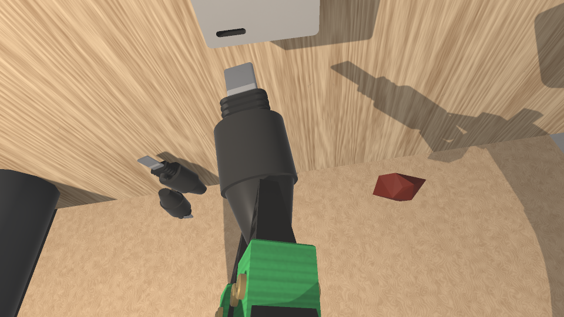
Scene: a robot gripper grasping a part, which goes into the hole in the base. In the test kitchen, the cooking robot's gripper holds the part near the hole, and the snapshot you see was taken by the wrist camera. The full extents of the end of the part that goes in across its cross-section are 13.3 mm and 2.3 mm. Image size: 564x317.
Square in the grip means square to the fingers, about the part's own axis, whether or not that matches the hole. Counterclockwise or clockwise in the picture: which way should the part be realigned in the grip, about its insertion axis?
clockwise

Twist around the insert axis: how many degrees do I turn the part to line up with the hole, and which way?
6°, clockwise

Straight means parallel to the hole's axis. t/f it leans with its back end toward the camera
false

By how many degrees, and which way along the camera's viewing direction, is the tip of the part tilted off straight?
6° toward the camera

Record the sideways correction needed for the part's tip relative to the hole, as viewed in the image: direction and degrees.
Right, 8°

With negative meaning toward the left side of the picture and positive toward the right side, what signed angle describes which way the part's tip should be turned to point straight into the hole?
+8°

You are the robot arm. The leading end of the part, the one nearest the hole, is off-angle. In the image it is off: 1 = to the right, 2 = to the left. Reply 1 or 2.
2

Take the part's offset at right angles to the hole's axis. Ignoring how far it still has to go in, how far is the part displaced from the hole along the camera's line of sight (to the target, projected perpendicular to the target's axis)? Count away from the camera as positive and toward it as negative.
+4.8 mm

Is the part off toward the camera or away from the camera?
away from the camera

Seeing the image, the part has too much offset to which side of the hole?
The right

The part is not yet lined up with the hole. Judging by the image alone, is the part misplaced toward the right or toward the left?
Toward the right
